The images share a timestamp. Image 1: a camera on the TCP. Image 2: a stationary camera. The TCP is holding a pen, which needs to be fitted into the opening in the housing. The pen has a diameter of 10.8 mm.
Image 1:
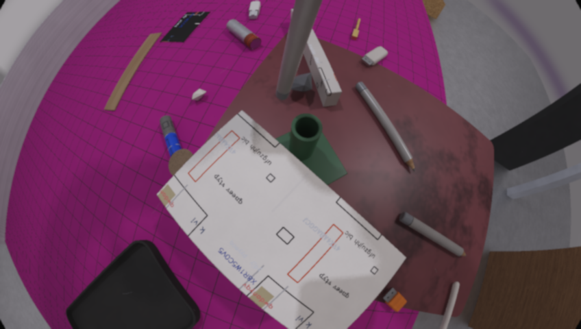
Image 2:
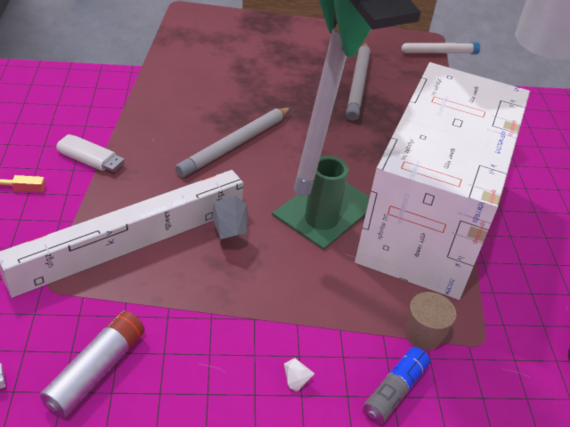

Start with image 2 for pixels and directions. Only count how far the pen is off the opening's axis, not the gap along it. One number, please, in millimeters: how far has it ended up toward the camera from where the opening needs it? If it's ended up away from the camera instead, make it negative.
+30.3 mm
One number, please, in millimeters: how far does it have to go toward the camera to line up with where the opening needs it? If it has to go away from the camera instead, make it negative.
-30.3 mm
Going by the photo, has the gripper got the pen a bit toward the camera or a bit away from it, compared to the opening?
A bit toward the camera, 30.3 mm.
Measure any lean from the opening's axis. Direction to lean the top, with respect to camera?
Toward the camera.
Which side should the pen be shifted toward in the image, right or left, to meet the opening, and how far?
Right, 15.5 mm
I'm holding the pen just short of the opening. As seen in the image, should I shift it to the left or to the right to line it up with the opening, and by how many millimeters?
To the right, 15.5 mm
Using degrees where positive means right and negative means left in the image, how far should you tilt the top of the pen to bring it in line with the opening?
-5°
